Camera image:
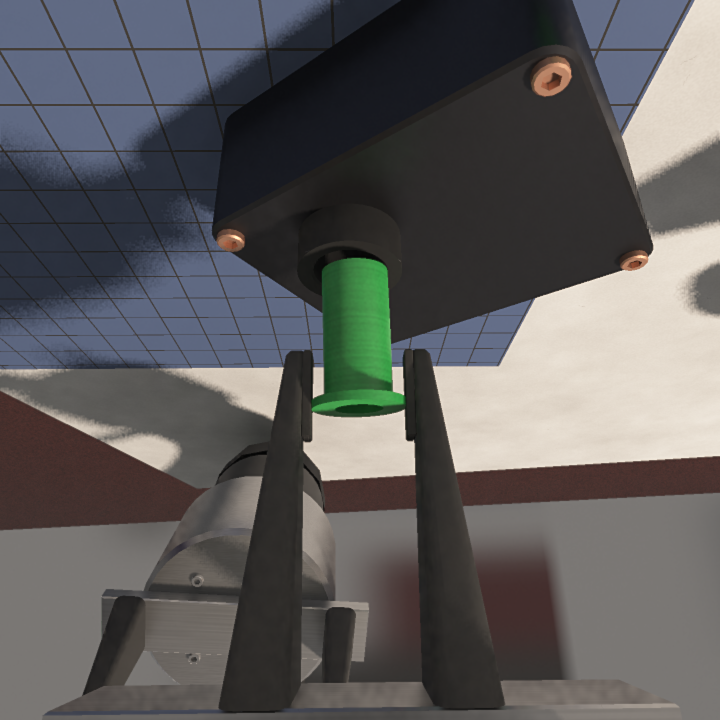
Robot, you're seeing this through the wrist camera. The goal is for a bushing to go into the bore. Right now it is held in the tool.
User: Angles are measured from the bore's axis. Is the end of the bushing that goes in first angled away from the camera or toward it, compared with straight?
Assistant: toward
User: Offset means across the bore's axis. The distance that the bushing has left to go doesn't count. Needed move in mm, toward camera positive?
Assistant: -4 mm
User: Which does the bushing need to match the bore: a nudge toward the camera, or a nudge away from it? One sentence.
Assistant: It needs a nudge away from the camera.
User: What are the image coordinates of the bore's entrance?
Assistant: [349, 273]
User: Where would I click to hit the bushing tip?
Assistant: [354, 272]
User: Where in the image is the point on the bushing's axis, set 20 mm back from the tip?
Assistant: [357, 354]
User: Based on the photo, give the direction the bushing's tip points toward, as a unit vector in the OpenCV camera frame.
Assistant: [-0.03, -0.96, 0.27]
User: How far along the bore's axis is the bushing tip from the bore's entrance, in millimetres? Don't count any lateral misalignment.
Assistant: 3 mm
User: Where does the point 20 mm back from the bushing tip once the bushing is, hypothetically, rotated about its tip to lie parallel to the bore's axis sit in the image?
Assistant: [355, 348]
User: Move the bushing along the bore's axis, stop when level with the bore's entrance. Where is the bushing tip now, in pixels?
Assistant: [354, 262]
